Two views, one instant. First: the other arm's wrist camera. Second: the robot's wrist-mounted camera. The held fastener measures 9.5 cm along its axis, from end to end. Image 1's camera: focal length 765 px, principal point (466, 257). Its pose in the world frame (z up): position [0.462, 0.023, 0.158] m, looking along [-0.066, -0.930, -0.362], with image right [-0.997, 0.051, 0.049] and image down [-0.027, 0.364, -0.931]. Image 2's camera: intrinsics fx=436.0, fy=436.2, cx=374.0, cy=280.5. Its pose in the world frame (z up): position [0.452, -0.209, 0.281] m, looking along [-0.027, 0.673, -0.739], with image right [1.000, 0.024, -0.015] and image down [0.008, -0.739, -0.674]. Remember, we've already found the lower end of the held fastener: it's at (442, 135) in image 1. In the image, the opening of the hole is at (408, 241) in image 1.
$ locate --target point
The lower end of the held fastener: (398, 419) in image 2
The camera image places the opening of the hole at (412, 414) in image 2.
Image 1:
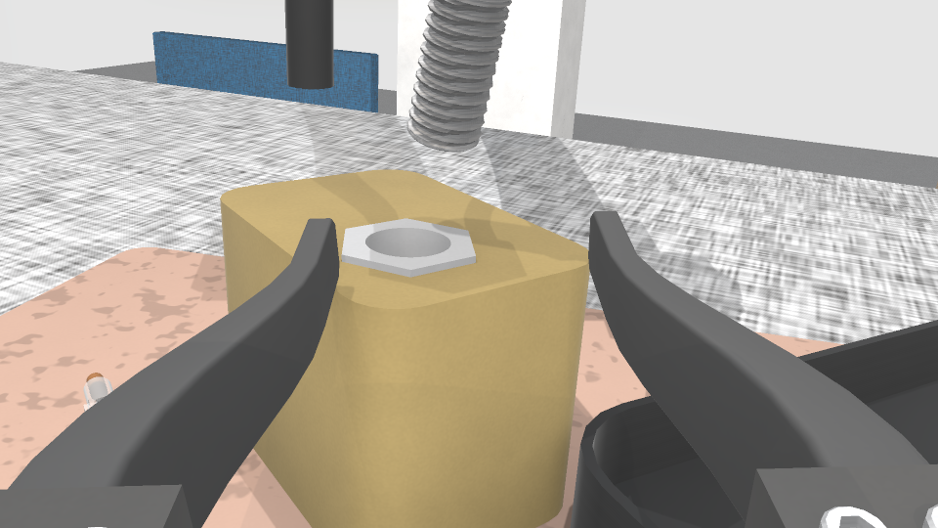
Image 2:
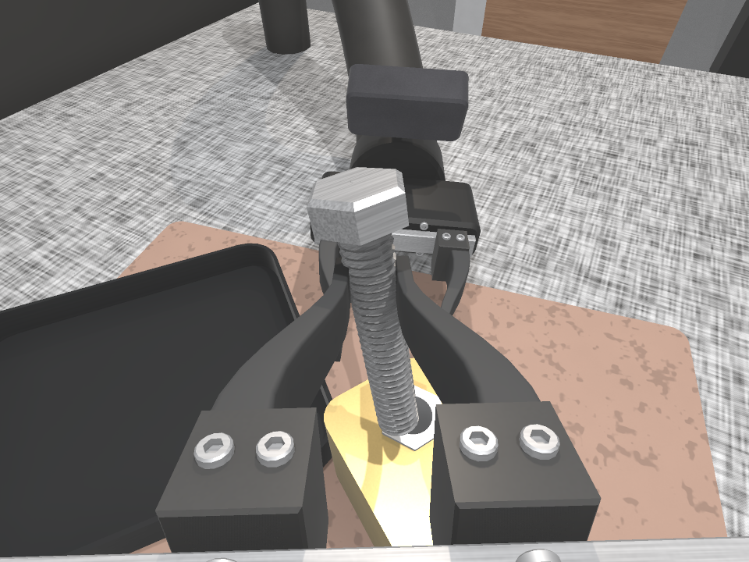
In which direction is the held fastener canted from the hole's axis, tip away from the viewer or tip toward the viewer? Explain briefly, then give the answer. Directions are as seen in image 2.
If it were straight, the held fastener would be seen about 25° from end-on
It's seen about 39° from end-on
Its upper end leans 39 - 25 = 14° away from the viewer, so its tip points toward the viewer
Answer: toward
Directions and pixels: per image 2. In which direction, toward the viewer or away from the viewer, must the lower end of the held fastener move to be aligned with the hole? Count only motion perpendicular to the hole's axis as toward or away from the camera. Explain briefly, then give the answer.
Image 2: tip at (398, 419), hole at (412, 414)
Image 1: tip at (442, 135), hole at (408, 241)
Let g be the gap along the axis, d the offset away from image 2's camera, and s the offset to the right in image 2
s ≈ -5.4 mm
In image 2 it looks -2.6 mm out along the axis: 0.43 g + 0.9 d + 0.03 s = -2.6
In image 1 it looks 22.6 mm out along the axis: 0.94 g - 0.34 d + 0.04 s = 22.6
Solving: g = 19.9 mm, d = -12.2 mm
Answer: away
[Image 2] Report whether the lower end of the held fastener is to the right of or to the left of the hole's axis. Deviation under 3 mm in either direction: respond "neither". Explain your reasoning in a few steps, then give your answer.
Tip at (398, 419), hole at (412, 414)
Gap along the axis ≈ 19.9 mm
Pushed straight in, it lands at (397, 440)
Its miss has a component of 12.8 px to the left
Scale that way ≈ 2.39 px/mm
Offset = 12.8 / 2.39 = 5.4 mm
Answer: left
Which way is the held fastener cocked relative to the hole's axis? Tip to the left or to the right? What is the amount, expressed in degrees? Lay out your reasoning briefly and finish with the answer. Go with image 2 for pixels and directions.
Tip at (398, 419)
50 mm back along its center line: (379, 316)
If it were straight, that would be at (402, 345)
The difference has a component of 26.9 px to the left
At about 3.27 px/mm, that's 26.9 / 3.27 = 8.2 mm
Its upper end leans asin(8.2 / 50) = 9° that way, so its tip points to the right
Answer: right, 9 degrees
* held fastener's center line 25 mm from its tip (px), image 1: (466, 19)
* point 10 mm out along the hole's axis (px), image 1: (409, 195)
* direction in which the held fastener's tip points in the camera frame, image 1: [-0.20, 0.80, 0.56]
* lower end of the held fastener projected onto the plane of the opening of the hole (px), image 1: (439, 224)
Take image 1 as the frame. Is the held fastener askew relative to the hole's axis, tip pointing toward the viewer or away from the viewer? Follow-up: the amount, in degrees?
away, 14 degrees
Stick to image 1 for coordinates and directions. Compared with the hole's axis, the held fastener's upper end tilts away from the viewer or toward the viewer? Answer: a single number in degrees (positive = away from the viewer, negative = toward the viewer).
-14
